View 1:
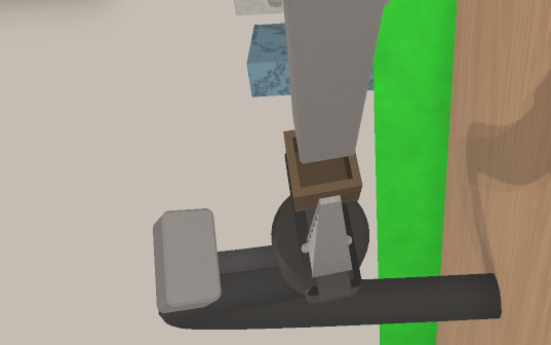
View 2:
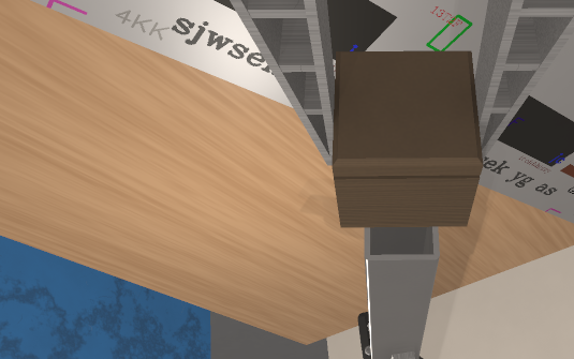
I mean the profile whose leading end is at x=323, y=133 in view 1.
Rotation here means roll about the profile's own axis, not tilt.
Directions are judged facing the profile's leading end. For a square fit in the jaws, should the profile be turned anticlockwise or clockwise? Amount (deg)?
9° anticlockwise
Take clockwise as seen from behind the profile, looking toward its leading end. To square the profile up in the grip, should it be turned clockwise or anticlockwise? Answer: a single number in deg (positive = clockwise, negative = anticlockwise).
9
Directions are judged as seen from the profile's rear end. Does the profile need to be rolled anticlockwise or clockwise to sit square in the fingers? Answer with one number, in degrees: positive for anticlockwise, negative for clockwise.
-9
